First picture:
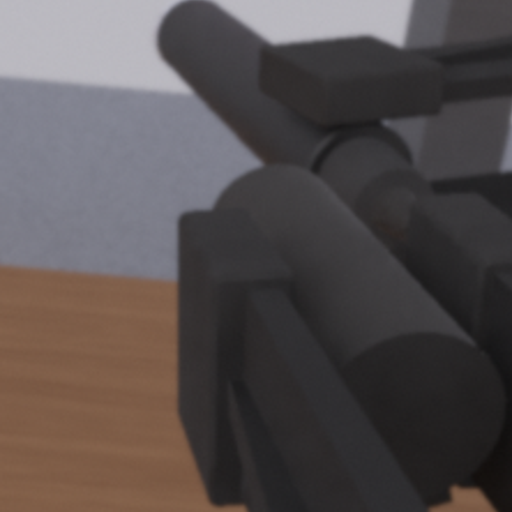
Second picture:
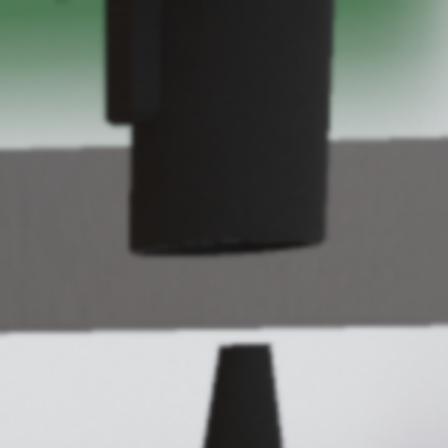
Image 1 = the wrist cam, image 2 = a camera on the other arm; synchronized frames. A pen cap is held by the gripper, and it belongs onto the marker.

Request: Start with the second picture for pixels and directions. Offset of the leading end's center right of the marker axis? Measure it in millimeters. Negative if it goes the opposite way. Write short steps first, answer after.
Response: Leading end at [225, 249], marker at [244, 343]
Gap along the axis ≈ 7.1 mm
Pushed straight on, it lands at [224, 332]
Its miss has a component of 20.8 px left
Scale that way ≈ 12.56 px/mm
Offset = 20.8 / 12.56 = 1.7 mm
Final answer: -1.7
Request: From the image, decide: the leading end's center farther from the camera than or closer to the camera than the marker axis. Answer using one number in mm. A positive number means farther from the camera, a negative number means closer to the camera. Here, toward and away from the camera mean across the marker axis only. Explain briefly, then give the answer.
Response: The second picture: leading end at [225, 249], marker at [244, 343]
The first picture: leading end at [272, 228], marker at [419, 231]
Let g be the gap along the axis, d the offset away from the second picture's camera, and s the offset to the right in the second picture
s ≈ -1.7 mm
In the second picture it looks 8.1 mm out along the axis: 1.0 g + 0.04 d = 8.1
In the first picture it looks -13.4 mm out along the axis: 0.52 g - 0.77 d - 0.37 s = -13.4
Solving: g = 7.2 mm, d = 23.1 mm
Final answer: 23.1
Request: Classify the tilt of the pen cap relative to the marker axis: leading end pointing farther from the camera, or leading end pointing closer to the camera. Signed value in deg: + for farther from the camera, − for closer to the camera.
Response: -4
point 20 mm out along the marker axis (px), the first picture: [486, 289]
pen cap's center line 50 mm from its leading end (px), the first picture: [405, 412]
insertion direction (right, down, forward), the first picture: [-0.12, -0.42, 0.90]
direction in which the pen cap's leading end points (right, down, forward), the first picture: [-0.06, -0.41, 0.91]
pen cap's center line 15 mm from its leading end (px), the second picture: [230, 65]
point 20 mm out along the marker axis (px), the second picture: [251, 54]
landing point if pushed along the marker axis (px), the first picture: [256, 210]
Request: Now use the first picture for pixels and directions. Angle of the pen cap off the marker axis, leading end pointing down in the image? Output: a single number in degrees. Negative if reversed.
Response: 1
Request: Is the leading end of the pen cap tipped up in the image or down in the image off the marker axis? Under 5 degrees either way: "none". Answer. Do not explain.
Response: none
